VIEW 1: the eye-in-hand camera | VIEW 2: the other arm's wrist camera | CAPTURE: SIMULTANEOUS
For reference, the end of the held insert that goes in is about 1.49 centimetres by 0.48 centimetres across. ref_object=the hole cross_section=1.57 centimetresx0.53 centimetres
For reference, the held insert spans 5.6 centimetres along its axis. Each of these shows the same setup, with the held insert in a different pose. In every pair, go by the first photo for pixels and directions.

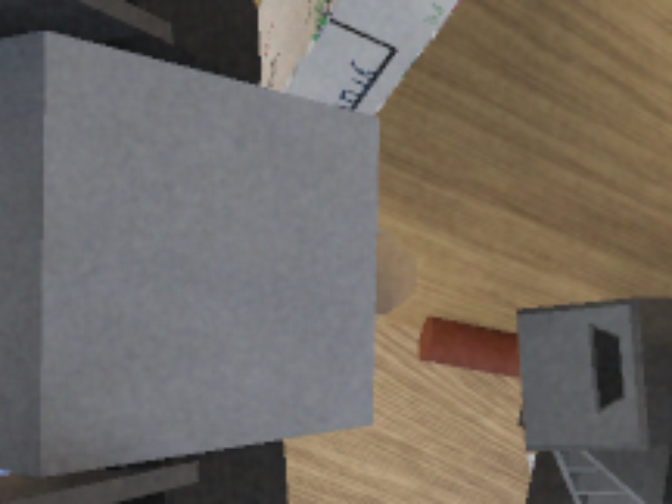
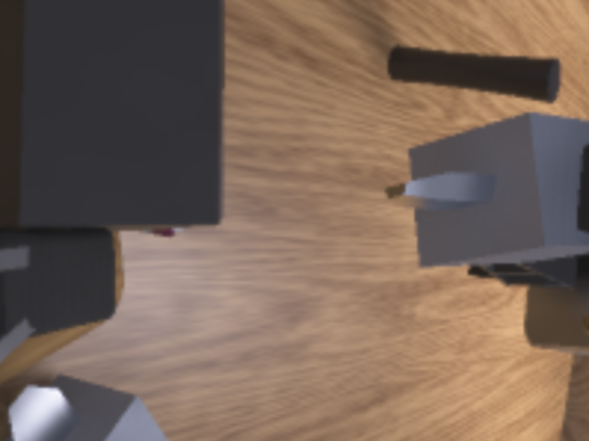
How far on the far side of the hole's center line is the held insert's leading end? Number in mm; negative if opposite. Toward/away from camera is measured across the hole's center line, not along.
0.8

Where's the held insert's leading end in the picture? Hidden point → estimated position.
(410, 275)

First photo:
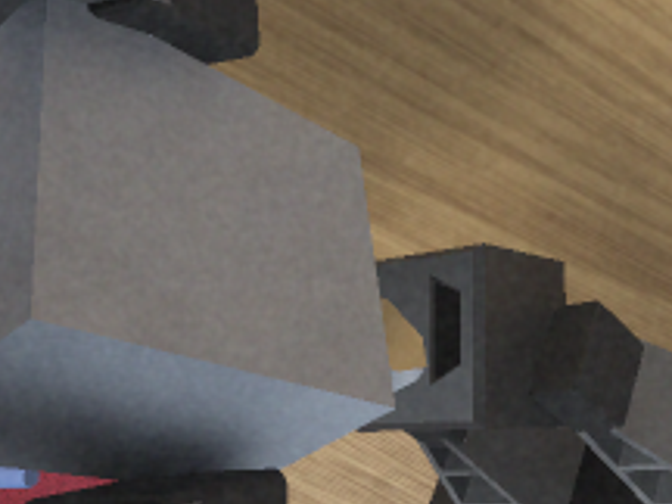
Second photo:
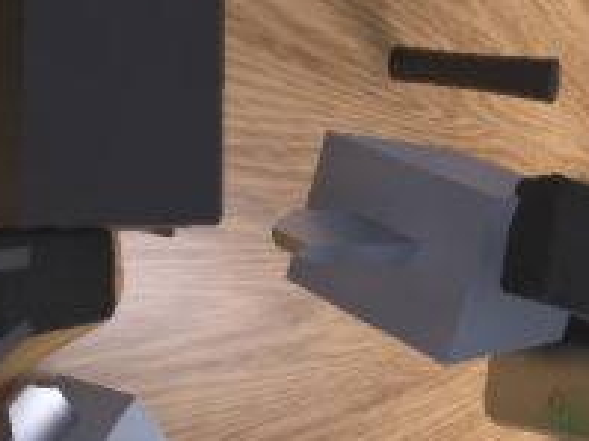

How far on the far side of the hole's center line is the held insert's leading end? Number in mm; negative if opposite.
-9.7

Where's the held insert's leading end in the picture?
(419, 355)

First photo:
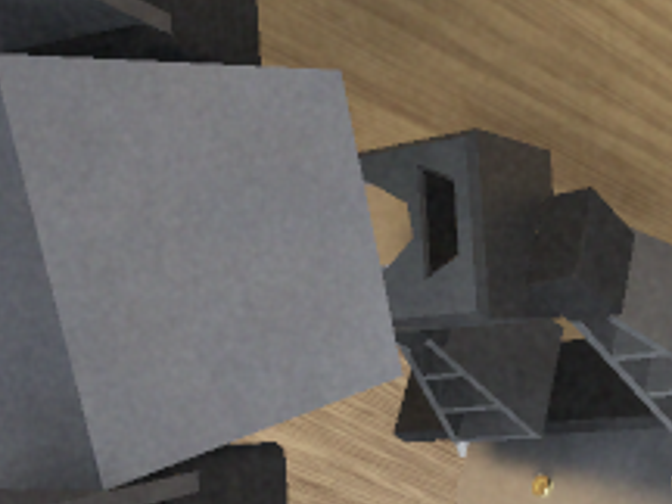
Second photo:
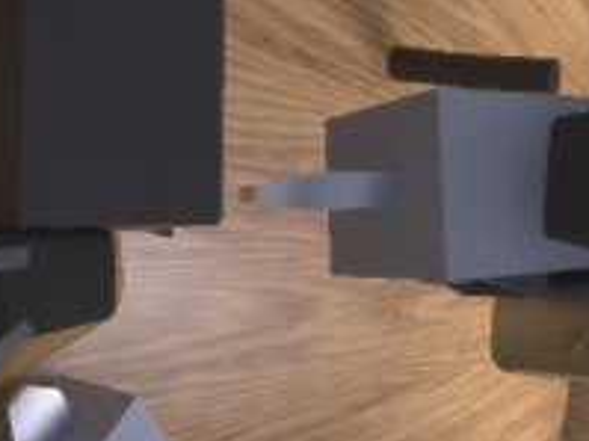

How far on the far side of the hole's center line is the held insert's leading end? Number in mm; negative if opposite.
-2.8

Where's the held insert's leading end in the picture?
(404, 221)

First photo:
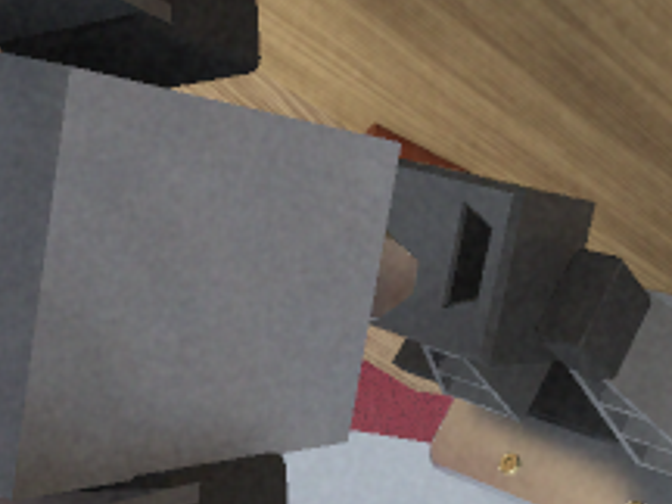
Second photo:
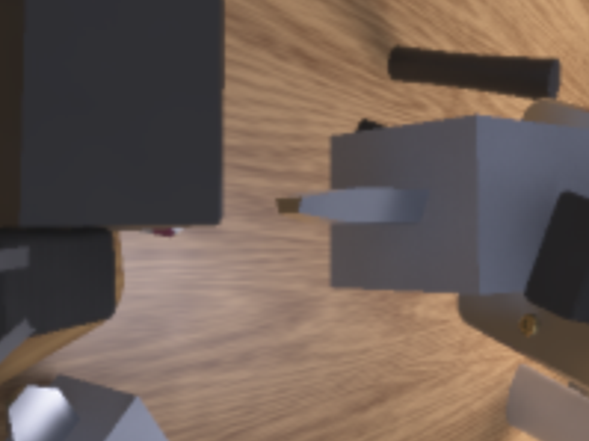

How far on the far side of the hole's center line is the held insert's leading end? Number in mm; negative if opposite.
-3.5

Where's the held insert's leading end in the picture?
(410, 276)

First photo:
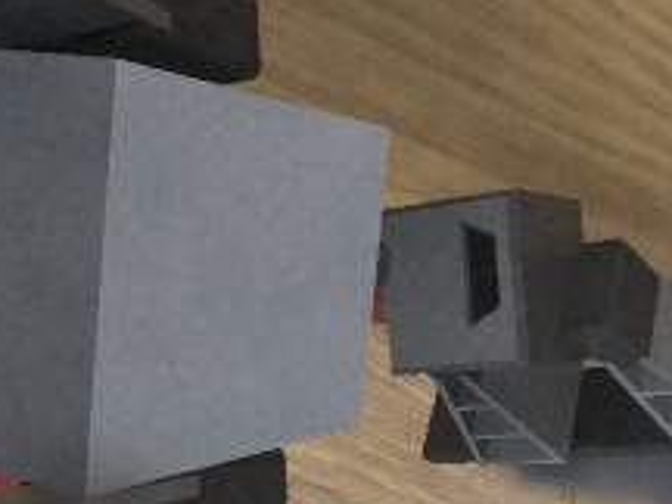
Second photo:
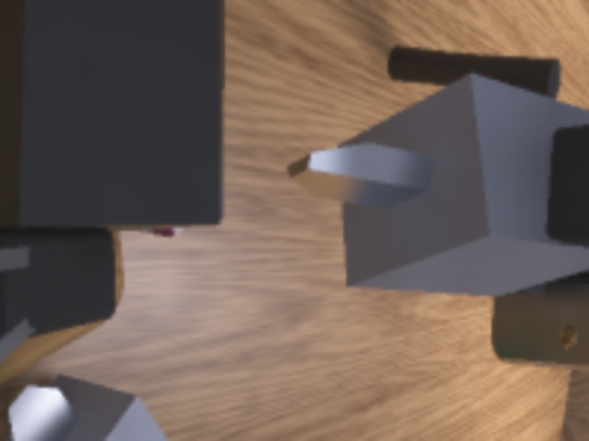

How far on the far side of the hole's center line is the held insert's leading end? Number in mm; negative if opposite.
2.0

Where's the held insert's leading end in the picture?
(382, 266)
